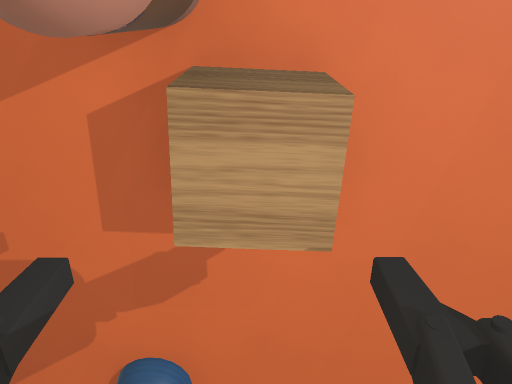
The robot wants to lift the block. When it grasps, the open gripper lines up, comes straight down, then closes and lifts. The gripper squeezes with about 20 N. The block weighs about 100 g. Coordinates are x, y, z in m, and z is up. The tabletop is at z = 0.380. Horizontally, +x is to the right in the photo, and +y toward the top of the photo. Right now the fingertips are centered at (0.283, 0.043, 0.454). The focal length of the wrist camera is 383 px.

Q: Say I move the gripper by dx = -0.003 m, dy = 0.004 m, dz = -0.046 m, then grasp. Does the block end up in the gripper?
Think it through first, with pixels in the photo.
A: Open fingertips: (110, 196) and (334, 196)
Their height above the table: 0.028 m
Way in: clear.
The fingers overlap it by 0.026 m from their tips.
Width at the pads: 0.058 m
Once gripped, the pads press on it head-on.
Weight: about 100 g
Center of mass: (256, 151), 0.019 m horizontally from the middle of where it's gripped
The pads can hold that.
Answer: Yes.
